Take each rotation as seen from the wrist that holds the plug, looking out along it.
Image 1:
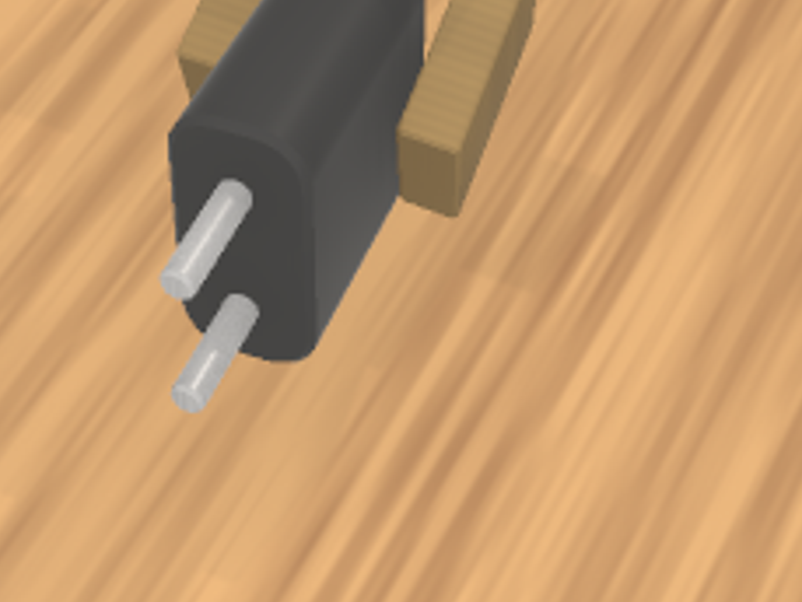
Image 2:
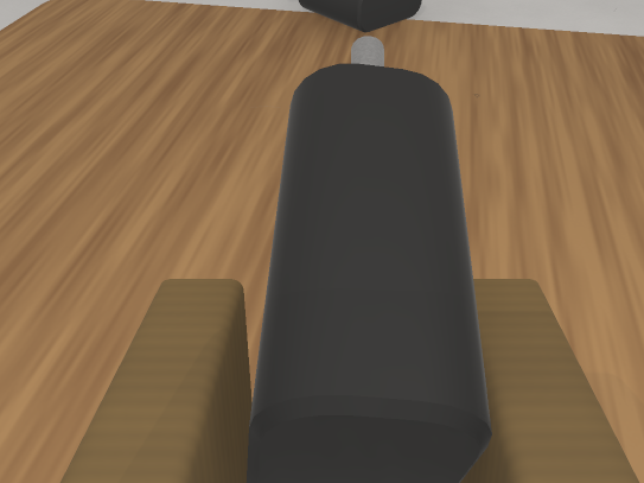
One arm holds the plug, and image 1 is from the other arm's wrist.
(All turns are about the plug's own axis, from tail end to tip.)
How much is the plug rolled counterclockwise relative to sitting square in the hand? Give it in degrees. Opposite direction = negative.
-8
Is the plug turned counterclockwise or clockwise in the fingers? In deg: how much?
8° clockwise
